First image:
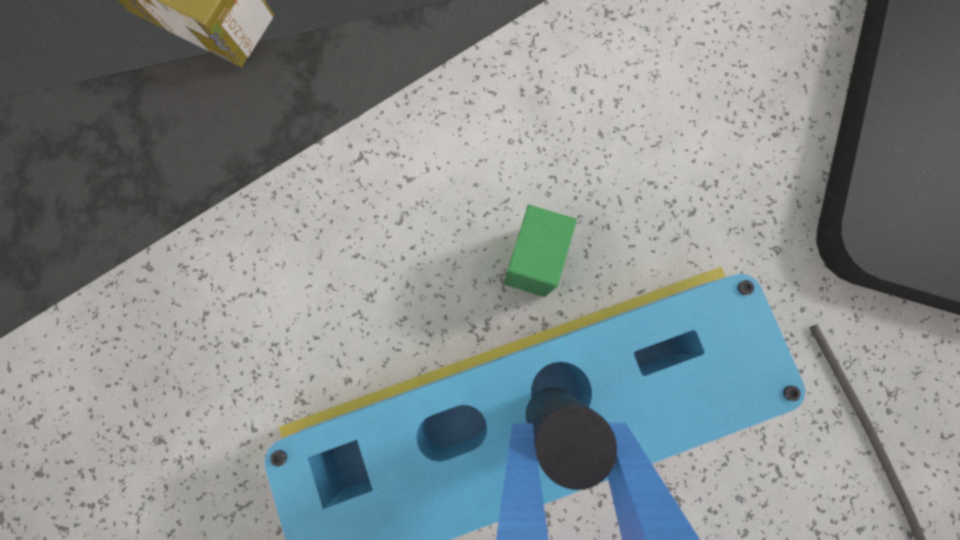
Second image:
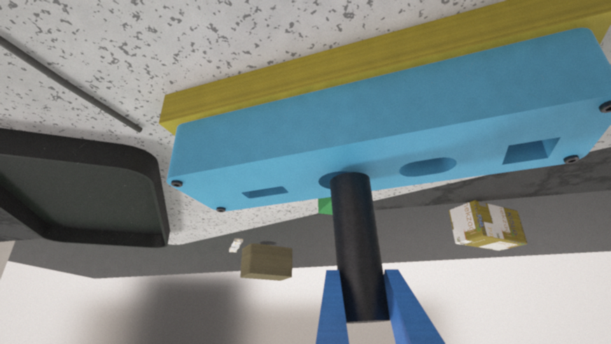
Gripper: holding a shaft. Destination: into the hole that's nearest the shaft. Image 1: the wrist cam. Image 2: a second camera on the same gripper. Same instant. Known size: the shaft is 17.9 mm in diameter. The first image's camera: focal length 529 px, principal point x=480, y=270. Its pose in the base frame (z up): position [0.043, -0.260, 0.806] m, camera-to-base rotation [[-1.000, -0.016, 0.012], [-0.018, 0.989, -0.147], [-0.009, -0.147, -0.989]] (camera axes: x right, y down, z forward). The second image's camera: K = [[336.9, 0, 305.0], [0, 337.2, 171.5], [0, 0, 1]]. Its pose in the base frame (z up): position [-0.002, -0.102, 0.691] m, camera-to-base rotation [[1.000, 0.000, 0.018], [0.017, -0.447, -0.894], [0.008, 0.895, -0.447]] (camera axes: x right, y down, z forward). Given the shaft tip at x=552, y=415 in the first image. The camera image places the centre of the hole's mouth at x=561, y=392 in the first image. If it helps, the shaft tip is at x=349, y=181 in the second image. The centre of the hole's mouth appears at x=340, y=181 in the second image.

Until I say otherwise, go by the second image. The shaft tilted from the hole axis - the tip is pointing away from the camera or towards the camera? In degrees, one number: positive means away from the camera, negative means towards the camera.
0
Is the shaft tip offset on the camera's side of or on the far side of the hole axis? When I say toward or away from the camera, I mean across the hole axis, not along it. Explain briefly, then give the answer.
Tip at x=349, y=181, hole at x=340, y=181
Gap along the axis ≈ 3.3 mm
Pushed straight in, it lands at x=349, y=174
Its miss has a component of 6.0 px towards the camera
Scale that way ≈ 0.93 px/mm
Offset = 6.0 / 0.93 = 6.5 mm
Final answer: Camera's side
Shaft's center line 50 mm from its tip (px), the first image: x=571, y=441
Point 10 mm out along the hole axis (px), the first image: x=565, y=395
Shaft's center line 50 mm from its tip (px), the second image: x=363, y=299
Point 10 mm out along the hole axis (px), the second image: x=341, y=200
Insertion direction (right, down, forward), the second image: [-0.01, -0.89, 0.45]
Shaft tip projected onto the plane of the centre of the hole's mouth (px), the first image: x=551, y=414
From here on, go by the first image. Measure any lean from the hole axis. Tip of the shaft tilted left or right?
Right
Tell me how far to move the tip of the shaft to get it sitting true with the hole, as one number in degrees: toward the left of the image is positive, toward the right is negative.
2°
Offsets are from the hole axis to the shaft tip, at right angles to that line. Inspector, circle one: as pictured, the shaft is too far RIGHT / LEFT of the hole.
Left
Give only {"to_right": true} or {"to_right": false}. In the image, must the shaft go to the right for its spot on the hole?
{"to_right": true}
